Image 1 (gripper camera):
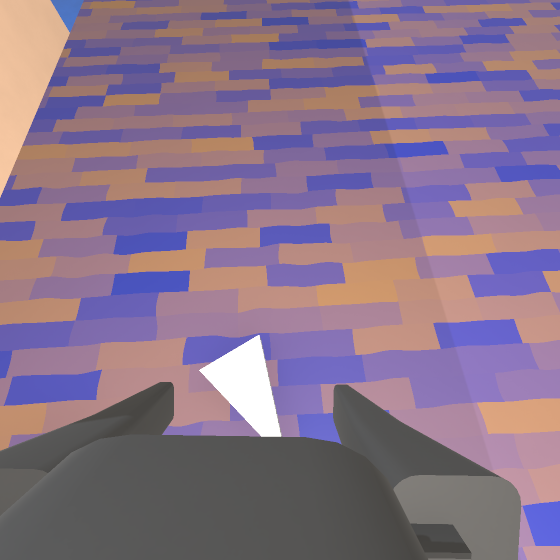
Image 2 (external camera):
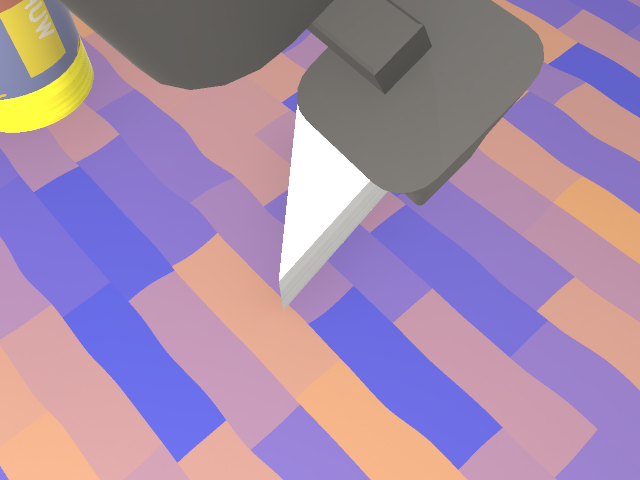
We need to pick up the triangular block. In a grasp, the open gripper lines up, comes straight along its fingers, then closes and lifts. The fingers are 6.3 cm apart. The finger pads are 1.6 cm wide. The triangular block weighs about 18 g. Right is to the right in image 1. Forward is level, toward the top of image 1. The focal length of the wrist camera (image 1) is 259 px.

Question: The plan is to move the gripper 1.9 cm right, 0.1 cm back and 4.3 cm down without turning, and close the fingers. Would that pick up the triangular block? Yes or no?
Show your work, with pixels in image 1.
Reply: Open fingertips: (237, 397) and (352, 399)
Their height above the table: 1.3 cm
Way in: a finger hits the triangular block at (235, 408).
Answer: No
